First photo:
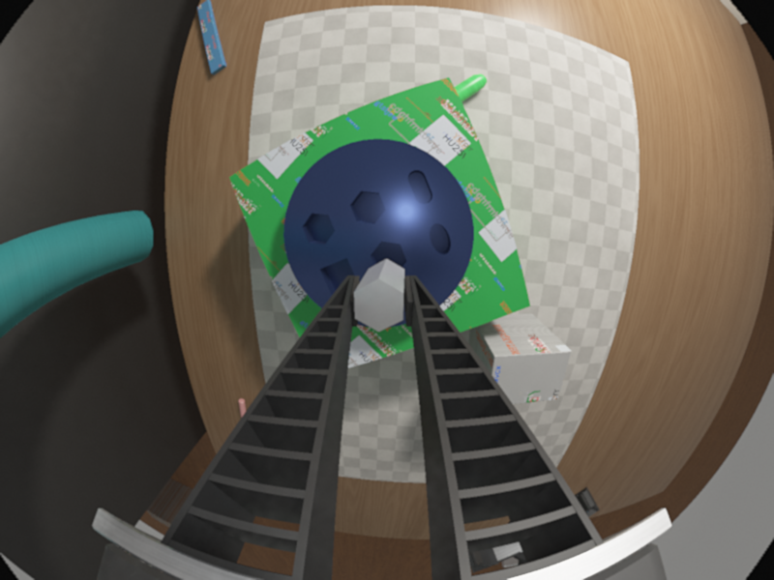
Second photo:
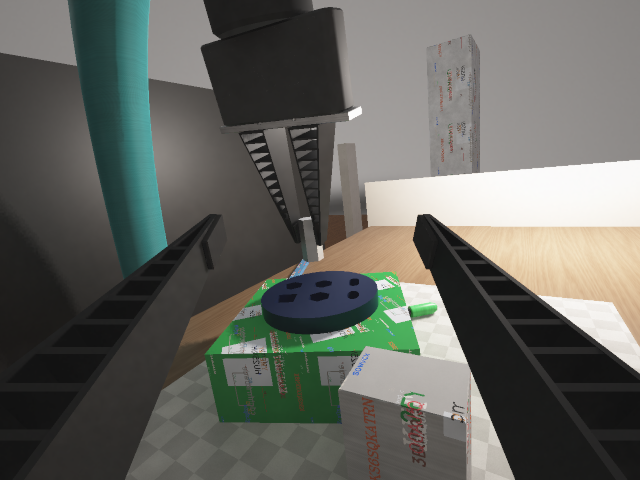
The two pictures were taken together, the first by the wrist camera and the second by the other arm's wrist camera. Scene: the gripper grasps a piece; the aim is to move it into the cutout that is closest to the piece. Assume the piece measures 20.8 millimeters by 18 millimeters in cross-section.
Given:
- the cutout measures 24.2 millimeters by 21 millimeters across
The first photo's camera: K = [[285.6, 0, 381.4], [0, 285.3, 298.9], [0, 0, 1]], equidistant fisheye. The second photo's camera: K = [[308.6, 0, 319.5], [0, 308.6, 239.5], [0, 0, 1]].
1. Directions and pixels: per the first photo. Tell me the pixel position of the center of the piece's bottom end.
(386,278)
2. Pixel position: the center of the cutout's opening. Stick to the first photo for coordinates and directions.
(388,258)
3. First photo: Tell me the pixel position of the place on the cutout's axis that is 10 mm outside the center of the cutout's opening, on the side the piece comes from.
(387,261)
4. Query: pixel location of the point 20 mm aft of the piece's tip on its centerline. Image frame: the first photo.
(383,289)
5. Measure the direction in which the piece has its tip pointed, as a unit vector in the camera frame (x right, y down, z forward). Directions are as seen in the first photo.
[0.08, -0.31, 0.95]
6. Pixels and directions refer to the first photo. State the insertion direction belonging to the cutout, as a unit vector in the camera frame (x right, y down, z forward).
[0.08, -0.30, 0.95]
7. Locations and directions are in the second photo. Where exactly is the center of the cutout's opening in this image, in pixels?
(318,296)
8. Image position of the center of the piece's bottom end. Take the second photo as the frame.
(313,259)
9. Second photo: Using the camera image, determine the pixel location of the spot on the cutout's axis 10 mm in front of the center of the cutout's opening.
(317,287)
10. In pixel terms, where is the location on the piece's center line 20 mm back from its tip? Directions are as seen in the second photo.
(311,239)
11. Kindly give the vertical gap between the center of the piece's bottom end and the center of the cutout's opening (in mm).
42.3
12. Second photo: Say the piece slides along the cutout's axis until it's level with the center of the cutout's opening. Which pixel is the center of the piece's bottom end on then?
(318,298)
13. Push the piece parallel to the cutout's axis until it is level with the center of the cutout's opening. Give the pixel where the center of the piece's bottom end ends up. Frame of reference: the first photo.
(390,263)
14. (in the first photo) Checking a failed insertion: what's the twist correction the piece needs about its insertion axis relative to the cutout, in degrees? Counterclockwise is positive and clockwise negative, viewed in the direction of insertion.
22°
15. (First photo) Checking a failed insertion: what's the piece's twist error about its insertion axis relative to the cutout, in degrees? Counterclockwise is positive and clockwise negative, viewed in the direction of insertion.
-22°
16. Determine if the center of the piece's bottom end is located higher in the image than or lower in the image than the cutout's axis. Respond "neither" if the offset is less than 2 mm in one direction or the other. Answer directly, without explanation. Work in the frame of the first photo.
Lower
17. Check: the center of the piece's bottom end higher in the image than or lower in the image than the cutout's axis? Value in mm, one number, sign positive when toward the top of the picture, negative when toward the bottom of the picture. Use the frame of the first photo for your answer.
-3.6
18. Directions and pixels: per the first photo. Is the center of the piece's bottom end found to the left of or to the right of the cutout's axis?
Right
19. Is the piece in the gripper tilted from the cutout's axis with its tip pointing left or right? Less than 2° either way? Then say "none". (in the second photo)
none
